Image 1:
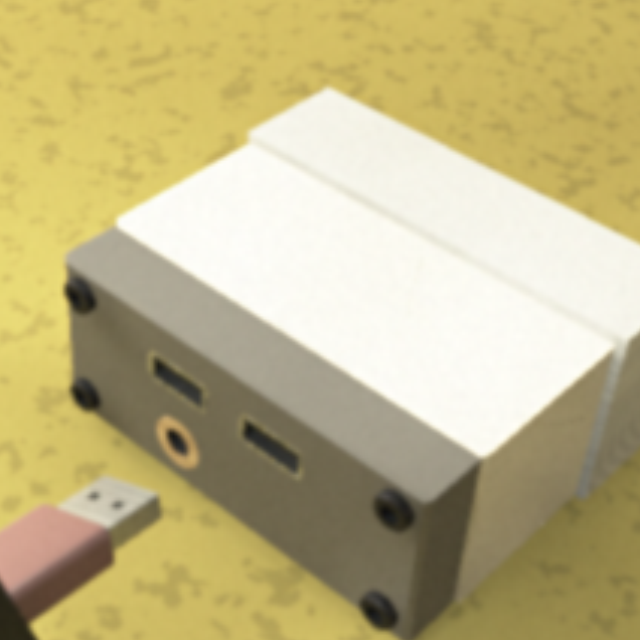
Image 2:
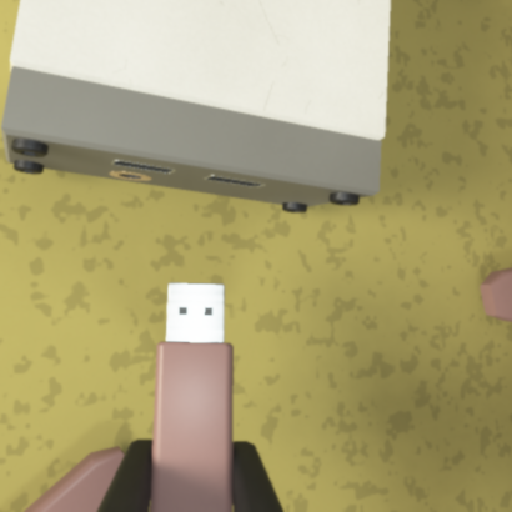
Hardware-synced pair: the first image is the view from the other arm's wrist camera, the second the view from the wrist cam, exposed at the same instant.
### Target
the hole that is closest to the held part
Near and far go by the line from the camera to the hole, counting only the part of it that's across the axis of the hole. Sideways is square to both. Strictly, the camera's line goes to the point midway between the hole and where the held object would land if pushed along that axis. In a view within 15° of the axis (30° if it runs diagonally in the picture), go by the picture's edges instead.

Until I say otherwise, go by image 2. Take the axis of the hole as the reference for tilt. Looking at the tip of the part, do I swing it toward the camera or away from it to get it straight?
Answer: Toward

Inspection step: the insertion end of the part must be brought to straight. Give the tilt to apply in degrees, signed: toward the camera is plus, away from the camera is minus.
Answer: 5.5°

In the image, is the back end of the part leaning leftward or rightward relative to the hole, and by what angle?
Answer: Rightward, 4.8°

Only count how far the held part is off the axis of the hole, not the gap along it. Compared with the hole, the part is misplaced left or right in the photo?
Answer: Left

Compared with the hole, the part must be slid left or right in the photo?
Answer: Right

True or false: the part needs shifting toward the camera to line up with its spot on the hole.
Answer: False

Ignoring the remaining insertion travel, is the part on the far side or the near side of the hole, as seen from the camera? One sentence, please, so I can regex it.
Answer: It is on the near side.
